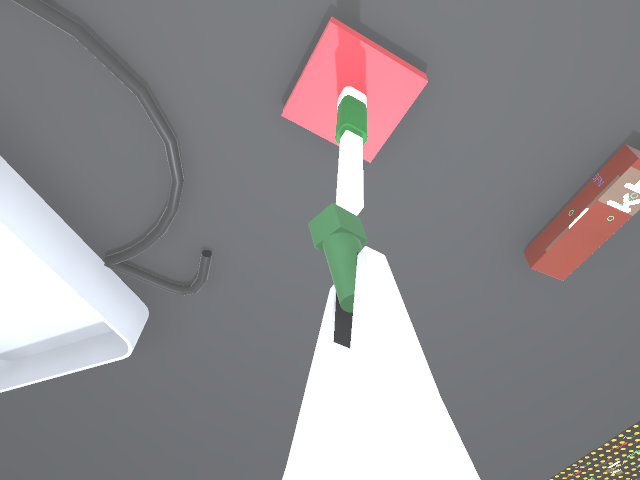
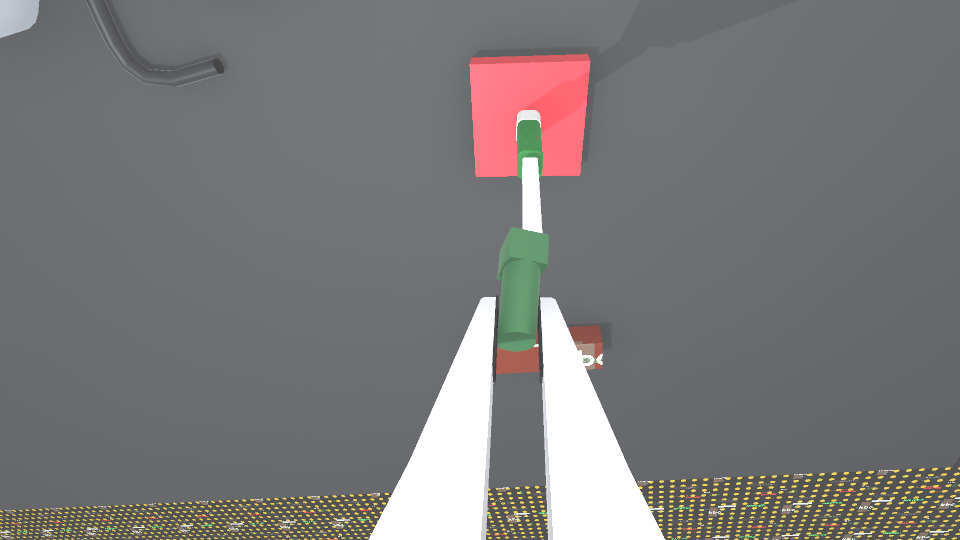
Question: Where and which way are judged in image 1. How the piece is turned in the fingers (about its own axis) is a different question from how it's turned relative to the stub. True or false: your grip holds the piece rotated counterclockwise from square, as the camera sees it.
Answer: False

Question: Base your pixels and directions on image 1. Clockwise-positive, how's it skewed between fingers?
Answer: +16°

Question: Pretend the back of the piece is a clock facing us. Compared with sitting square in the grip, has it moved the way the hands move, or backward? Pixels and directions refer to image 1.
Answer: It has moved the way the hands move, 16°.

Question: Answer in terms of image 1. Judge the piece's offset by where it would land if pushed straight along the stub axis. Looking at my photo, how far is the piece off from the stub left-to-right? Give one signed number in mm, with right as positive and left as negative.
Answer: -5 mm

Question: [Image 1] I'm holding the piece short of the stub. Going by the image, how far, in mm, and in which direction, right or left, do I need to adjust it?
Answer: 5 mm, right

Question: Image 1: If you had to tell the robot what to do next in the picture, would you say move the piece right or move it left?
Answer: I'd say move it right.

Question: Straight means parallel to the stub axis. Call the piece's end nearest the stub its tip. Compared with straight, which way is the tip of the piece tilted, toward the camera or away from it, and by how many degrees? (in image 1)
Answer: Toward the camera, 14°

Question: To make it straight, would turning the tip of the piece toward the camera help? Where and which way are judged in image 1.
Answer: No

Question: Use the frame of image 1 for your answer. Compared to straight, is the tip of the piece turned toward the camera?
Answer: Yes

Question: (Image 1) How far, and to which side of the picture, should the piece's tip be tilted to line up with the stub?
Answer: 16° to the right

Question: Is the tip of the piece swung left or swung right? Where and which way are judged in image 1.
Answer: It's swung left.

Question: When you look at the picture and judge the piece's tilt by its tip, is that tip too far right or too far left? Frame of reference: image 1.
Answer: The tip is too far left.

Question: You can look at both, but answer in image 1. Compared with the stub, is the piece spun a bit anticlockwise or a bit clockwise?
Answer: clockwise
